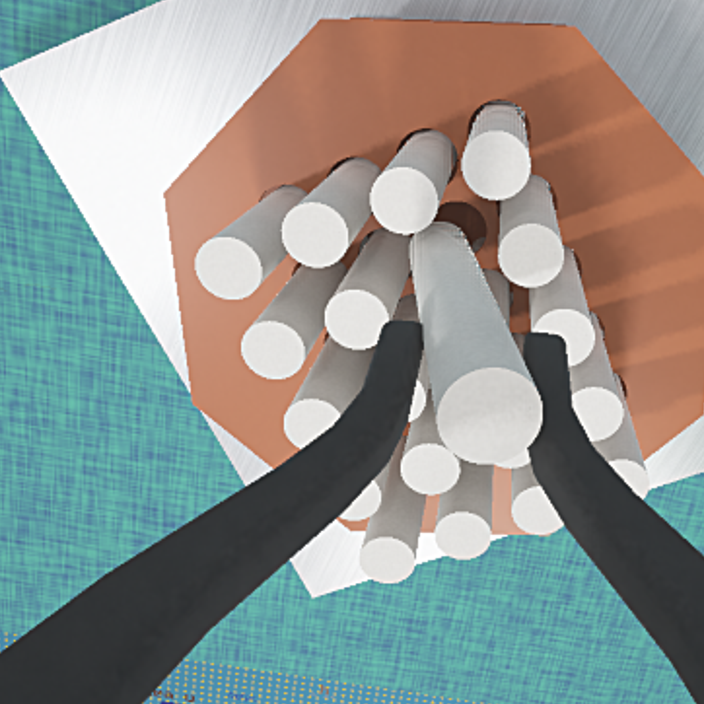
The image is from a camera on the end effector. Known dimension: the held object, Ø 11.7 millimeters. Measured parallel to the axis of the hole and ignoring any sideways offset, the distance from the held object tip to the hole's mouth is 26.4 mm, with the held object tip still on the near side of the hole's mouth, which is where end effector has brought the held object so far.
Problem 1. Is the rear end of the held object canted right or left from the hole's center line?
Right

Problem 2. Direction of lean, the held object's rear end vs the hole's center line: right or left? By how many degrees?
9 degrees right

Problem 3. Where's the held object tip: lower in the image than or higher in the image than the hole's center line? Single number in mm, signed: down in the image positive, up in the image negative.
-3

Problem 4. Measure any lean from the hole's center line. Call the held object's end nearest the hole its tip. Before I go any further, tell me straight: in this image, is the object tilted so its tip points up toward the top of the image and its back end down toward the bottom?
No

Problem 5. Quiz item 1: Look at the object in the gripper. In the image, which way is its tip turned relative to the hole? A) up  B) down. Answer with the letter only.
B

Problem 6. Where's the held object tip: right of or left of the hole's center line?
Left

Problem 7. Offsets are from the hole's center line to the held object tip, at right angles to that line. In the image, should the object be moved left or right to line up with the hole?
Right
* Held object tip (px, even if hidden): [438, 249]
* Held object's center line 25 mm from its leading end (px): [450, 287]
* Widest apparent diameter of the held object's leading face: 54 px
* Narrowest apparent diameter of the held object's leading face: 52 px
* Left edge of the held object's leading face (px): [411, 250]
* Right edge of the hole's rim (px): [487, 230]
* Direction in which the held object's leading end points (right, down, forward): [-0.17, -0.34, 0.92]
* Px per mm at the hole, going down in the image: 4.3
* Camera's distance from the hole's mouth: 18.1 cm
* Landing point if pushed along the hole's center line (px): [448, 216]
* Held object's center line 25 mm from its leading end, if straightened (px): [426, 292]
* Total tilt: 9 degrees
